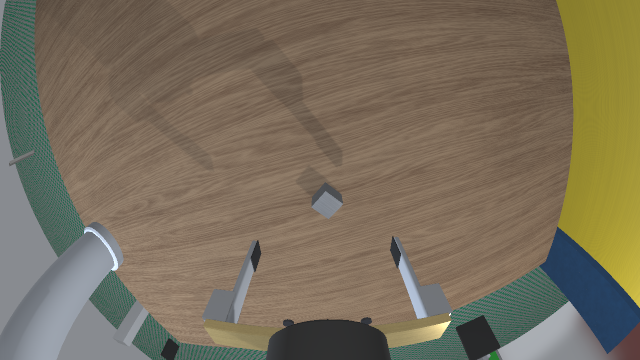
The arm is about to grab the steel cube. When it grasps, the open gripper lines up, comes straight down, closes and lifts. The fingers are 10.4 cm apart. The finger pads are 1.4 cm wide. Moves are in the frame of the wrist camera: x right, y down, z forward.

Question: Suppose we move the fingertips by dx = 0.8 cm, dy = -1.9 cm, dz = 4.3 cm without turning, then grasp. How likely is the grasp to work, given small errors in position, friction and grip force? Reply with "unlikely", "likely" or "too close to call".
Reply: unlikely

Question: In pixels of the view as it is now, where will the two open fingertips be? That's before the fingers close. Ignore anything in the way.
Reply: (278, 215) and (386, 212)

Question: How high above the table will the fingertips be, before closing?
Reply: 1.2 cm
